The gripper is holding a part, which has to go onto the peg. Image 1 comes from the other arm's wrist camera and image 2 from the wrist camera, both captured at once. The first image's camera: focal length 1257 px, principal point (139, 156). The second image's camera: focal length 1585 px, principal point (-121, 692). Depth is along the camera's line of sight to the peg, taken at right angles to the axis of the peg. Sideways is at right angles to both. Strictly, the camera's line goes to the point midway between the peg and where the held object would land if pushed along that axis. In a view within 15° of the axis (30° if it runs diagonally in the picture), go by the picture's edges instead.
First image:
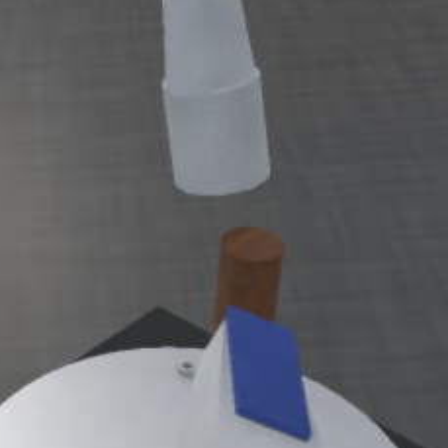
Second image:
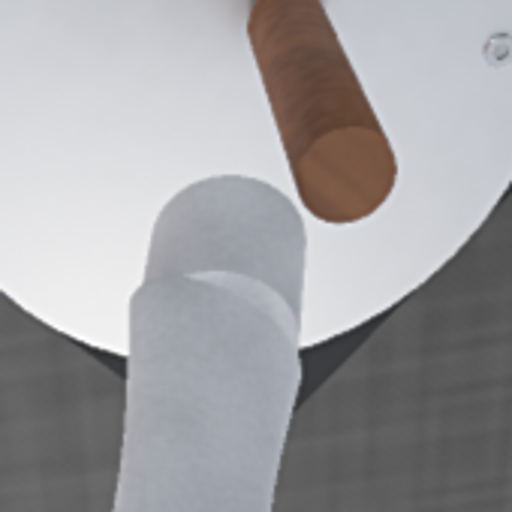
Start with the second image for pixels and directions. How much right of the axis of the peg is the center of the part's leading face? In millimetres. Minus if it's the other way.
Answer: -12.6

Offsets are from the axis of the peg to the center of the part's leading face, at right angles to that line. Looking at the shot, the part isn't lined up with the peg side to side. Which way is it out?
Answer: Left
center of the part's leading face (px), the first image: (222, 177)
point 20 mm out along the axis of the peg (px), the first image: (266, 128)
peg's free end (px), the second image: (346, 176)
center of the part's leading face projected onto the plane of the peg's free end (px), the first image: (220, 203)
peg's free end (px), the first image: (252, 243)
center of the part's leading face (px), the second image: (227, 243)

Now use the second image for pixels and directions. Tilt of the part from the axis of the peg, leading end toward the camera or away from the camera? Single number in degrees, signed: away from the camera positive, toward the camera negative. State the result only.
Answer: -7.9
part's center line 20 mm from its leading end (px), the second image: (212, 362)
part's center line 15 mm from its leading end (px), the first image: (212, 89)
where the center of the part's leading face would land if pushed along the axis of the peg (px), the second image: (224, 225)

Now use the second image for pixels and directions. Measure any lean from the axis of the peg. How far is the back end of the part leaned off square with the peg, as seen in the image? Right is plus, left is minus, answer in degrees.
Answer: -10.8°
